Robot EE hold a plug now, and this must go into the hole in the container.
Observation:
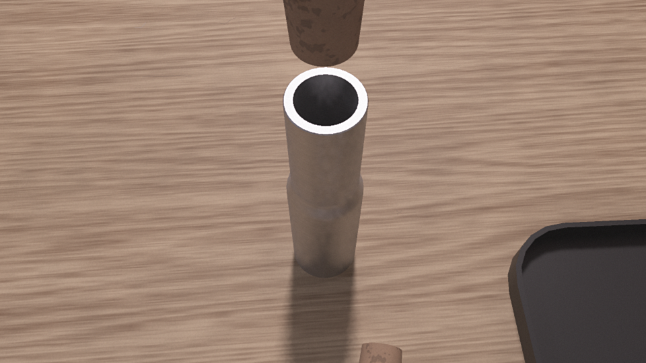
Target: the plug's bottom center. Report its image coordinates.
[324, 40]
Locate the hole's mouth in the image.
[325, 99]
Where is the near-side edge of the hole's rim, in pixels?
[325, 126]
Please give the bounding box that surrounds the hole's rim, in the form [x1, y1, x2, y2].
[292, 74, 358, 126]
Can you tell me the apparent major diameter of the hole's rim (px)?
66 px
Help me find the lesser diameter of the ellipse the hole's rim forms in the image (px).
52 px
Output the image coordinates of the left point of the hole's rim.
[292, 99]
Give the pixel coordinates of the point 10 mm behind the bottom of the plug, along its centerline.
[324, 9]
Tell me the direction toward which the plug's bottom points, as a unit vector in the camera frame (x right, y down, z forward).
[0.01, 0.48, 0.88]
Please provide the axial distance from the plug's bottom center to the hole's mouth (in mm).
29.8 mm
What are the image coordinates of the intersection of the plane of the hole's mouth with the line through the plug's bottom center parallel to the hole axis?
[324, 113]
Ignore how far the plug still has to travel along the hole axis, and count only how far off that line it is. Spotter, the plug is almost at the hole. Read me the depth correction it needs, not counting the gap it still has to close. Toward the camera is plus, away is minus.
-5.3 mm
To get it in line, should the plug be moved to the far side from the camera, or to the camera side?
To the far side from the camera, 5.3 mm.
